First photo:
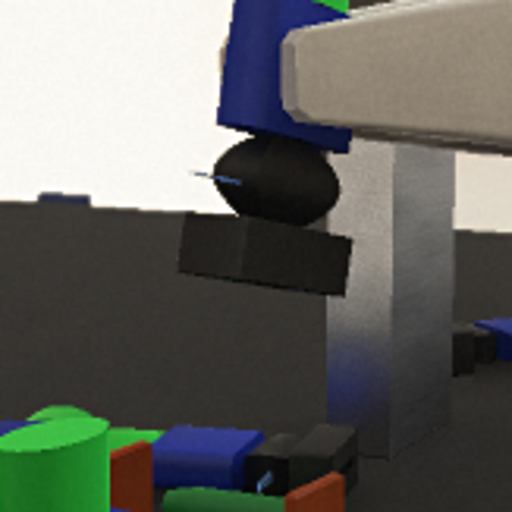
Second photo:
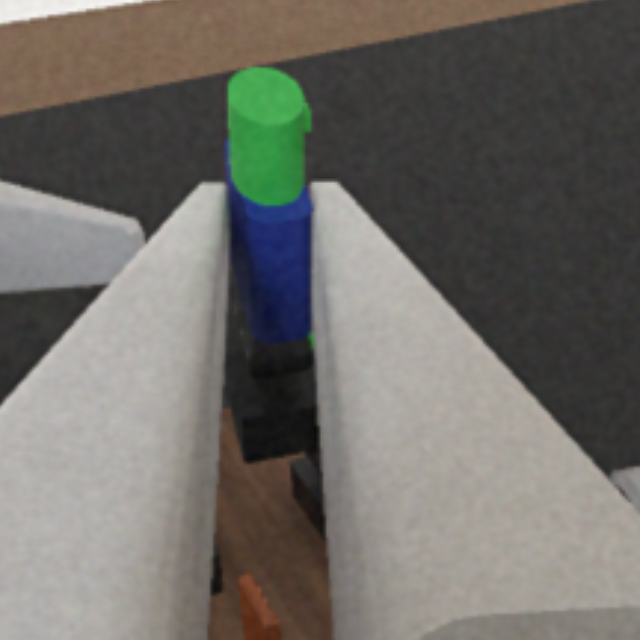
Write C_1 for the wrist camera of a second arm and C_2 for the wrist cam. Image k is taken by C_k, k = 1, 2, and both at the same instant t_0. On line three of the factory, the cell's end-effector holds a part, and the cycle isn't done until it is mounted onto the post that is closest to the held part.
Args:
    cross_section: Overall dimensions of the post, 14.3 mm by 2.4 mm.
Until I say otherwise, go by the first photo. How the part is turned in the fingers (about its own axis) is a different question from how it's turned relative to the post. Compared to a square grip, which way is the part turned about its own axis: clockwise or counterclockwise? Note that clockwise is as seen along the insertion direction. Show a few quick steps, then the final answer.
Across its lower end, its midline runs from [230, 281] to [295, 289]
Square in the fingers, that would run from [236, 282] to [289, 288]
So it's rolled about 11° counterclockwise
Final answer: counterclockwise
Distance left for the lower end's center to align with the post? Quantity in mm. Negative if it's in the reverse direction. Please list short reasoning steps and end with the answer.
Lower end at [262, 285], post at [314, 483]
Gap along the axis ≈ 32.3 mm
Pushed straight on, it lands at [262, 483]
Its miss has a component of 52.1 px left
Scale that way ≈ 6.23 px/mm
Offset = 52.1 / 6.23 = 8.4 mm
Final answer: -8.4
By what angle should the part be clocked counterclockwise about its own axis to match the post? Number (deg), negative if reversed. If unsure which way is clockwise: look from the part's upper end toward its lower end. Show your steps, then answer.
Across its lower end, its midline runs from [230, 281] to [295, 289]
Matched to the post, that would run from [225, 280] to [300, 290]
So it's rolled about 10° clockwise
Final answer: +10
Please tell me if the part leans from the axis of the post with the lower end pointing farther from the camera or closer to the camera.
closer
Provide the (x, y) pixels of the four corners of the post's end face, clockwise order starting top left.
[289, 492], [332, 472], [338, 473], [296, 494]
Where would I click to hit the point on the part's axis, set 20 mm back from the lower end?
[280, 160]
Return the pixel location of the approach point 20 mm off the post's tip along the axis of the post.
[315, 361]
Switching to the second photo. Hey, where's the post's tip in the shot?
[257, 596]
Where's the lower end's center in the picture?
[272, 402]
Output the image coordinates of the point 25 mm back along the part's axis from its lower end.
[269, 281]
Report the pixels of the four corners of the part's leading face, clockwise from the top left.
[218, 359], [297, 346], [331, 449], [244, 466]
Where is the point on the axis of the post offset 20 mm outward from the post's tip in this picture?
[246, 492]
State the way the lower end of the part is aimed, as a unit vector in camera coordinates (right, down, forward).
[-0.04, 0.89, 0.46]
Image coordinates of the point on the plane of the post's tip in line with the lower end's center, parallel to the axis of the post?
[288, 568]
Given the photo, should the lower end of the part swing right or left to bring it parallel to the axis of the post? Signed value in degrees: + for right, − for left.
+3
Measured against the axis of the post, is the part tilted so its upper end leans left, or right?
right
